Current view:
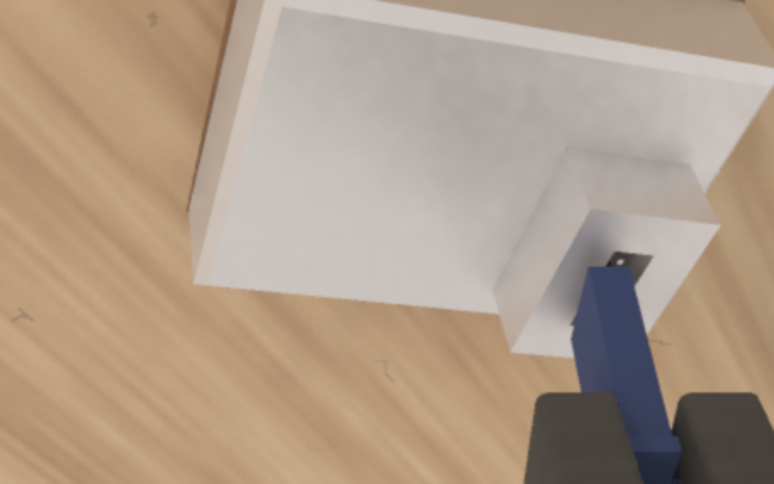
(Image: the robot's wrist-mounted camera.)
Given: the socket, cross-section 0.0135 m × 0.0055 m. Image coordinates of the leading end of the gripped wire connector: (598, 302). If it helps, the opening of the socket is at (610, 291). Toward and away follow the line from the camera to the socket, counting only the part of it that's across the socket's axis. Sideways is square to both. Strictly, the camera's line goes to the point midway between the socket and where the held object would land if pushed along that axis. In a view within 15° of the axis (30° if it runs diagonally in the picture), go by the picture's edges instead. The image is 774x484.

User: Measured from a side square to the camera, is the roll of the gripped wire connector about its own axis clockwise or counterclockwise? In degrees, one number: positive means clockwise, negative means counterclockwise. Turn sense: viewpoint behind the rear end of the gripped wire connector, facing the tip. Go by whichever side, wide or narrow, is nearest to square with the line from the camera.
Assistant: 19
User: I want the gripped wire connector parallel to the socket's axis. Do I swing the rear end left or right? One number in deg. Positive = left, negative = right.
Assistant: -6
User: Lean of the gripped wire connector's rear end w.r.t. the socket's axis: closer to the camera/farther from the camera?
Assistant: closer
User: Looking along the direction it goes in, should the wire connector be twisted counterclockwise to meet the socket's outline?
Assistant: No.
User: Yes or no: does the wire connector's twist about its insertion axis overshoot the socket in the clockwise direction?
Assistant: No
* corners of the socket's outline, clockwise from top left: (614, 250), (654, 255), (607, 329), (569, 326)
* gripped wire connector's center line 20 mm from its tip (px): (626, 429)
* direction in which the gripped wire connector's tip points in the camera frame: [0.00, -0.75, 0.66]
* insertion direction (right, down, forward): [-0.11, -0.75, 0.65]
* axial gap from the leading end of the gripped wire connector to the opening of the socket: 2 mm
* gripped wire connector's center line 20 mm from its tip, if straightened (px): (646, 429)
